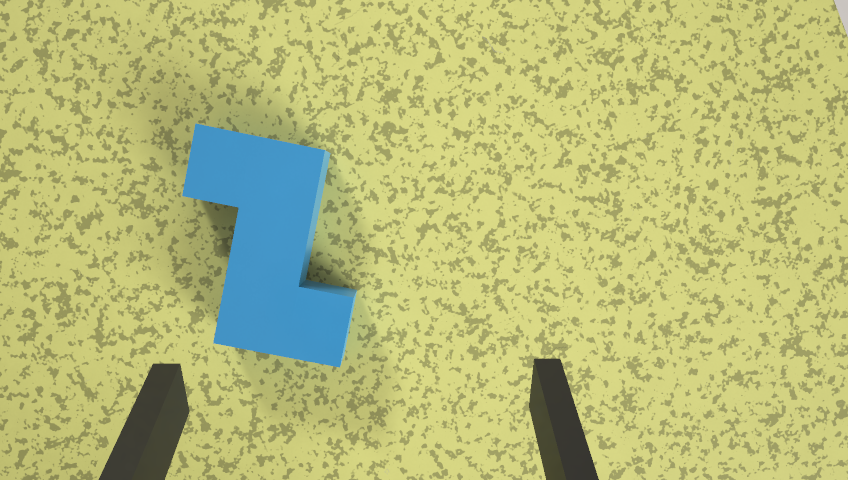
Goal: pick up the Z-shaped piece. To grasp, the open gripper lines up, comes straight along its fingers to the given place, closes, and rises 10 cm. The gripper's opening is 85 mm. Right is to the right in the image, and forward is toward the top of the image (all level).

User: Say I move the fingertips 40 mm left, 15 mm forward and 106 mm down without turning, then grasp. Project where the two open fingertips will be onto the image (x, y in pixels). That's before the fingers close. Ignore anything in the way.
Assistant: (161, 275) and (381, 273)

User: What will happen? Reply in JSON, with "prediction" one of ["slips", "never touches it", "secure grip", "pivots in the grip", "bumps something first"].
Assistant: {"prediction": "secure grip"}

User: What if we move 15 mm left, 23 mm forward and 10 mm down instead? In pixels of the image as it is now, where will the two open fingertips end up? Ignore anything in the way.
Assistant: (134, 289) and (466, 285)

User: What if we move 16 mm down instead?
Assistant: (202, 371) and (520, 367)

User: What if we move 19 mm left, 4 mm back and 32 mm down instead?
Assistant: (150, 370) and (444, 366)

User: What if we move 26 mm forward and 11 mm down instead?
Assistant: (195, 277) and (524, 274)

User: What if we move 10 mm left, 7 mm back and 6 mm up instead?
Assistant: (136, 422) and (495, 416)

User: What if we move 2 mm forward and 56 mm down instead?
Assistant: (237, 333) and (499, 330)

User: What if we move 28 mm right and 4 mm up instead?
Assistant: (298, 391) and (649, 386)
